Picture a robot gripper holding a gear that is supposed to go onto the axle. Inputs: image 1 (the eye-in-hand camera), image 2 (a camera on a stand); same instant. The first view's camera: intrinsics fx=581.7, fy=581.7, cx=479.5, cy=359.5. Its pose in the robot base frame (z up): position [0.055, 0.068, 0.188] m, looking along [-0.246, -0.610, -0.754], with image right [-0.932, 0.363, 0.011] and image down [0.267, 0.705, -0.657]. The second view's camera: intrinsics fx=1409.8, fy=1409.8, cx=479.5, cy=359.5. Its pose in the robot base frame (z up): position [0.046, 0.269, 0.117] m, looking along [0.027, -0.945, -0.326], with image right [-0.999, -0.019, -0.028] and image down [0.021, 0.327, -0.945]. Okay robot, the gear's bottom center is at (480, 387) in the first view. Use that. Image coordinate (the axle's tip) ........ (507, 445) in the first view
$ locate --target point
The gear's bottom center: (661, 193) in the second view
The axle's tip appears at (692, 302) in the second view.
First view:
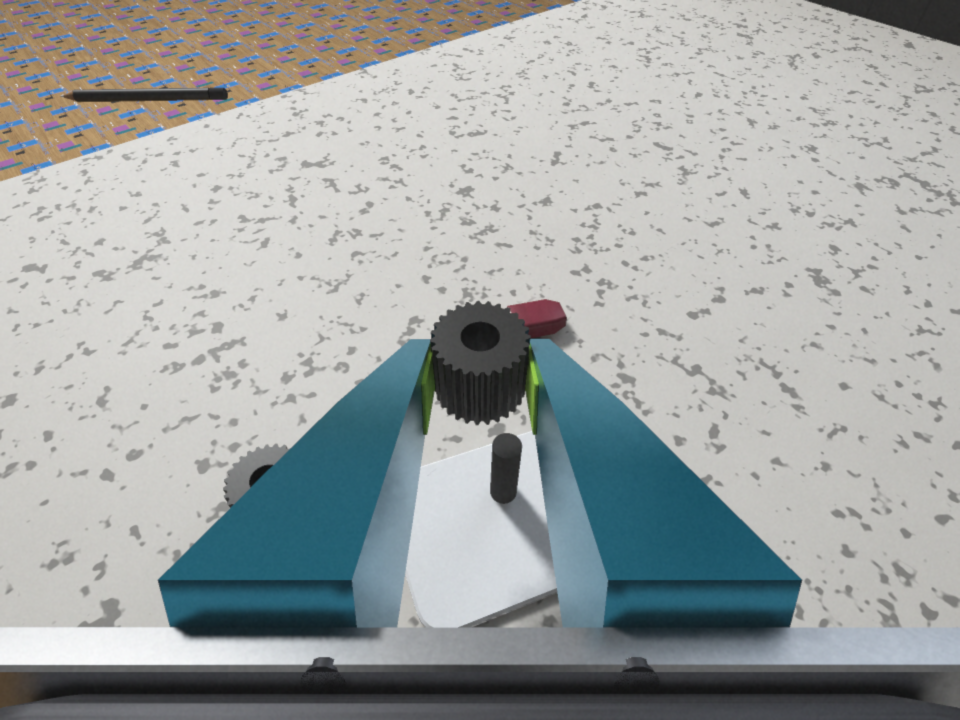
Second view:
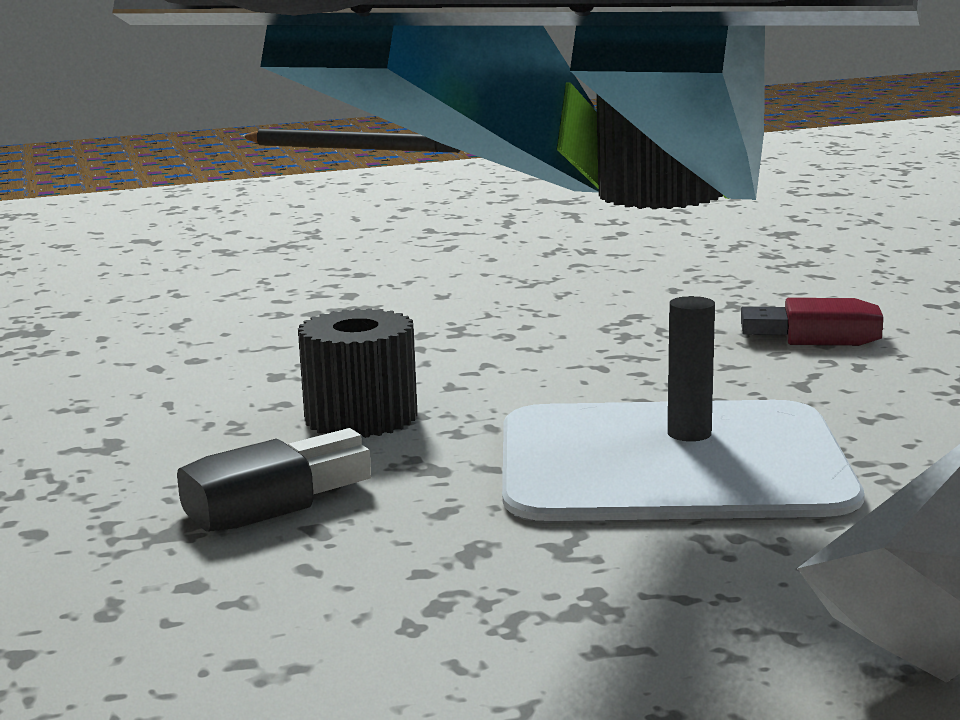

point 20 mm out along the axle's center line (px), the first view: (510, 408)
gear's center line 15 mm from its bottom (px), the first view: (480, 355)
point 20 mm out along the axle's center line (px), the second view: (694, 211)
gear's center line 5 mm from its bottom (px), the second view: (661, 170)
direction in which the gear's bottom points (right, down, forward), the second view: [0.05, 0.94, 0.35]
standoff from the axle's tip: 22.1 mm
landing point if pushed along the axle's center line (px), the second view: (659, 291)
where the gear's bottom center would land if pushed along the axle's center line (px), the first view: (479, 429)

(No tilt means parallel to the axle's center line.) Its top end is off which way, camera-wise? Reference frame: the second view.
Toward the camera.

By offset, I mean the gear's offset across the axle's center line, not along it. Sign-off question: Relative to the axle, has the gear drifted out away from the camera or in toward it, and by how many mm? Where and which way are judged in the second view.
Out away from the camera, 8.4 mm

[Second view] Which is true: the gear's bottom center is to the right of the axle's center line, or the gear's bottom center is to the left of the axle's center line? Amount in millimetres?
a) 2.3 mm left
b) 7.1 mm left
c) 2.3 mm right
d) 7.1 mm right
b

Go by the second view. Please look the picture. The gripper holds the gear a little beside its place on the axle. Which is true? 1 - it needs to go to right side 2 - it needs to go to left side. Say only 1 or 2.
1

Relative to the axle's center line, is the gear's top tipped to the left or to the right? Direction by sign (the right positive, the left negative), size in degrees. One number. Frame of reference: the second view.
-1

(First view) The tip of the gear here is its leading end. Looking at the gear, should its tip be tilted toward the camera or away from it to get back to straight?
toward

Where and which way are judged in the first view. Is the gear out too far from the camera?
Yes

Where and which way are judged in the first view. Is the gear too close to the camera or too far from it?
Too far
